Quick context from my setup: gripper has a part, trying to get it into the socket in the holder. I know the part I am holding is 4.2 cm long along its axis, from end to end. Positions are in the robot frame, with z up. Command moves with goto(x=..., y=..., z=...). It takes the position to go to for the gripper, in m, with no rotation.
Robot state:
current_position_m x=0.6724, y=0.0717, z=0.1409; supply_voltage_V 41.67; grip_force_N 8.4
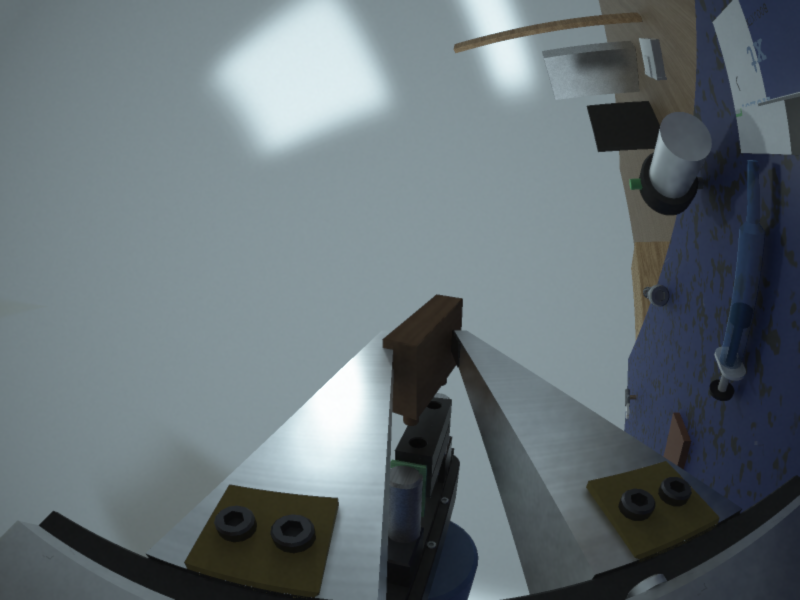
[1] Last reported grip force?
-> 8.4 N
